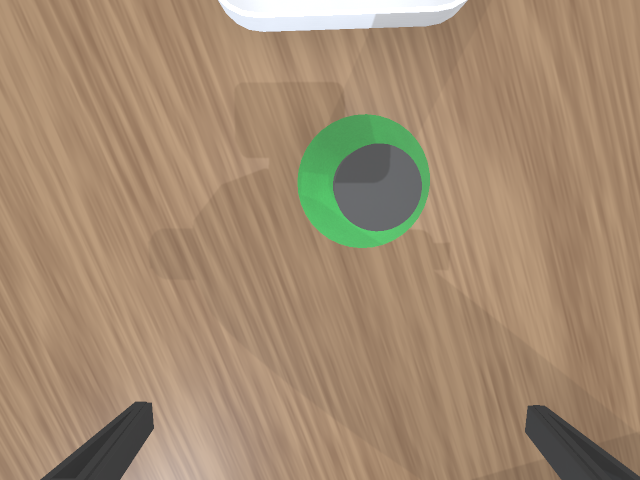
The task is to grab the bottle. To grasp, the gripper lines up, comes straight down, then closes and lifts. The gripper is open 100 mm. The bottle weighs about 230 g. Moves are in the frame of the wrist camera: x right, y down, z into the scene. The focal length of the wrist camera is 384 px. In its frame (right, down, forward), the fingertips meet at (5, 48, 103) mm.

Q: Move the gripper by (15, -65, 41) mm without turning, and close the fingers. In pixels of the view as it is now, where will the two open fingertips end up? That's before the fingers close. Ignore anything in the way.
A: (239, 191) and (506, 192)

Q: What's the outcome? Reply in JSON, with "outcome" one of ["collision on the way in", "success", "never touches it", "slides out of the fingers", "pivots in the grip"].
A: {"outcome": "success"}

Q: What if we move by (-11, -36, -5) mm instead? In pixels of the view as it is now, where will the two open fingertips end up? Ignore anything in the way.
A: (103, 283) and (495, 286)

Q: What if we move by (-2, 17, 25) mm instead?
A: (181, 430) and (480, 433)

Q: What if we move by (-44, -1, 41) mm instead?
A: (83, 362) and (348, 364)

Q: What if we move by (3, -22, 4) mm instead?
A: (171, 328) and (528, 330)

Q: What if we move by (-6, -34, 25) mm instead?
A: (169, 279) and (467, 280)
